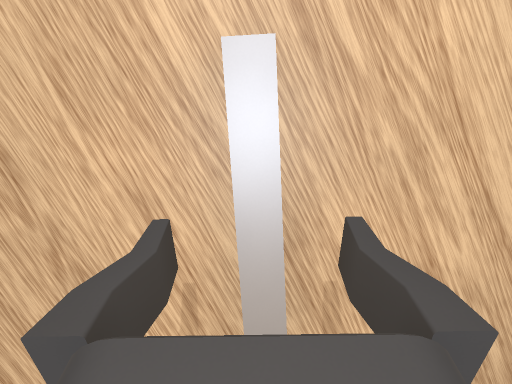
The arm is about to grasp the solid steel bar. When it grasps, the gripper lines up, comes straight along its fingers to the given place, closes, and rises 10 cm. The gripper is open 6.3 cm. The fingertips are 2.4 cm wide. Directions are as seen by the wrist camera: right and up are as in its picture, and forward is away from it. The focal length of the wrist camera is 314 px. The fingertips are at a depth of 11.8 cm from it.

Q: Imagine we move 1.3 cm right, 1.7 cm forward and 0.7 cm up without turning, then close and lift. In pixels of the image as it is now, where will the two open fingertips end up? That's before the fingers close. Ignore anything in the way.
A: (214, 223) and (360, 221)

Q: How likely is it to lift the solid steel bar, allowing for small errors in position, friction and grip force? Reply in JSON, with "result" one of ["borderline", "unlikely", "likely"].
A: {"result": "borderline"}

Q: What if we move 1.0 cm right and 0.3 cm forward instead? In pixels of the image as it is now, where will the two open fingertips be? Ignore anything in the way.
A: (200, 243) and (364, 241)

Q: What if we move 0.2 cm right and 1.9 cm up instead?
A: (179, 195) and (346, 192)

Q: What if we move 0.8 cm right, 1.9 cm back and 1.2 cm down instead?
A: (185, 292) and (383, 289)

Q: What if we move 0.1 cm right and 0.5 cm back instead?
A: (172, 247) and (347, 245)

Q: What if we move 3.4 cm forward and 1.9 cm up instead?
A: (192, 193) and (322, 191)
